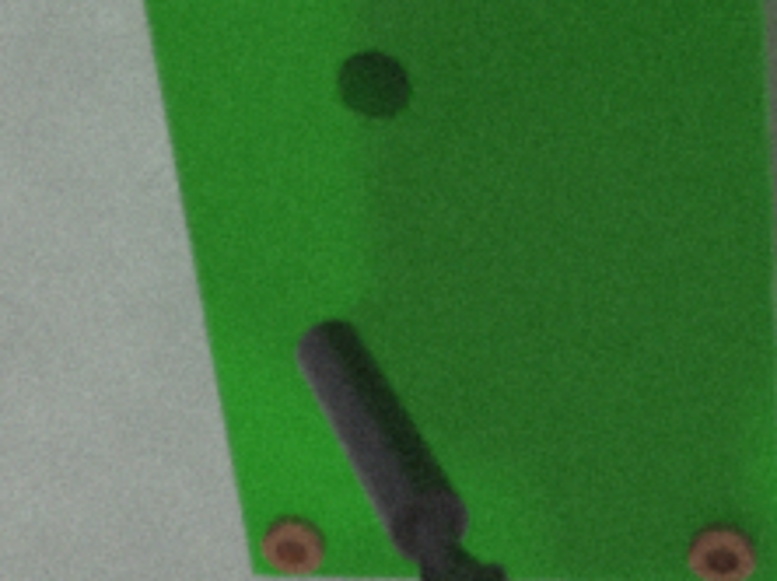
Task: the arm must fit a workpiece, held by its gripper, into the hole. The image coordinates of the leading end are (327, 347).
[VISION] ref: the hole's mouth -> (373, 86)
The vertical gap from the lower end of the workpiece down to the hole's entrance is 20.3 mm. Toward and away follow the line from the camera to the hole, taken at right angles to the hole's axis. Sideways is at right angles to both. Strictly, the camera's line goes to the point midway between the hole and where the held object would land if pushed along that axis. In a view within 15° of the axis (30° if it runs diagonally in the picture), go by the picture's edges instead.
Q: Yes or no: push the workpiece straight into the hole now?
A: No. Tilt the workpiece's rear end 24° left and 17° to the far side, pivoting on its leading end. Shift the workpiece 5.3 mm left and 11.3 mm to the near side. Then guide it straight in.
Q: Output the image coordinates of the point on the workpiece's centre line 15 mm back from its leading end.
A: (383, 445)
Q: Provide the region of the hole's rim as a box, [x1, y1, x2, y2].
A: [336, 52, 410, 119]
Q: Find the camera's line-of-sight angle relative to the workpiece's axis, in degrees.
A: 31
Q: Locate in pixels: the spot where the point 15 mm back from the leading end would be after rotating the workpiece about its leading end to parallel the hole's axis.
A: (276, 469)
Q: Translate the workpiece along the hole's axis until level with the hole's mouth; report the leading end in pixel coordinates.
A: (382, 216)
